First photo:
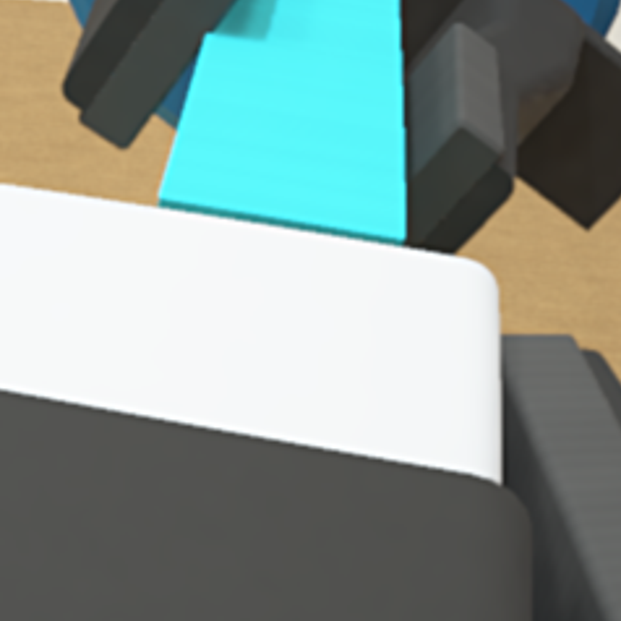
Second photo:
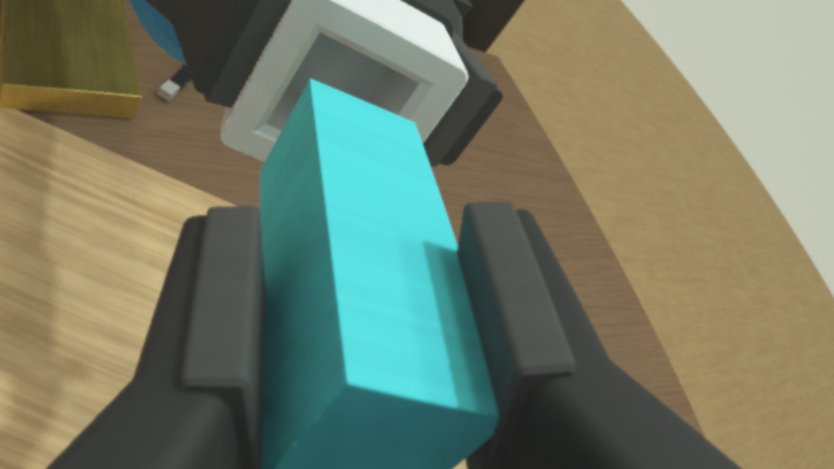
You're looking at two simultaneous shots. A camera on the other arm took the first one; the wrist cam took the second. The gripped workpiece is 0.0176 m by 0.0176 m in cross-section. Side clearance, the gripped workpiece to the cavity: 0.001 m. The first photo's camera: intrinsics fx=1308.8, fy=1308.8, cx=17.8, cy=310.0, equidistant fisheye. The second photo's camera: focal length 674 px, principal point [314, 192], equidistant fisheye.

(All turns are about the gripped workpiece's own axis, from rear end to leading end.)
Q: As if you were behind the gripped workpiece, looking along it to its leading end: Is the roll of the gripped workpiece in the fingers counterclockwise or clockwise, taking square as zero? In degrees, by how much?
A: clockwise, 27 deg
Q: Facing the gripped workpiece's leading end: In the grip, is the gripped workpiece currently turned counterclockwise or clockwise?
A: counterclockwise
